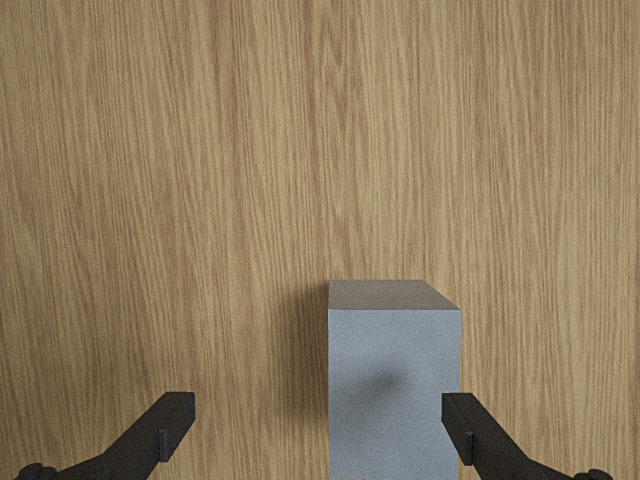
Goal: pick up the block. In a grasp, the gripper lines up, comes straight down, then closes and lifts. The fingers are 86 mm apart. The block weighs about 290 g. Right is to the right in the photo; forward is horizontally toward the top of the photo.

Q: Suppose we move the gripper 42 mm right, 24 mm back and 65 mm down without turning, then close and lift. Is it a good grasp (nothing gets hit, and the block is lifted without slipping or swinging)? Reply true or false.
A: true

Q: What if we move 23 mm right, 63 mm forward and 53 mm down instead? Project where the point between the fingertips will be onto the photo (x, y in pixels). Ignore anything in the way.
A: (371, 221)

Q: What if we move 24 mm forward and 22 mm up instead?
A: (313, 365)

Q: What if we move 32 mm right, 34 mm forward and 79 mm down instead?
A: (381, 272)

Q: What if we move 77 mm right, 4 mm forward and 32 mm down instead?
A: (499, 361)

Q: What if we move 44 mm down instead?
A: (320, 357)

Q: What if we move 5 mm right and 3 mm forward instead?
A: (332, 396)

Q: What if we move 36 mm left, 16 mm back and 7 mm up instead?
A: (210, 459)
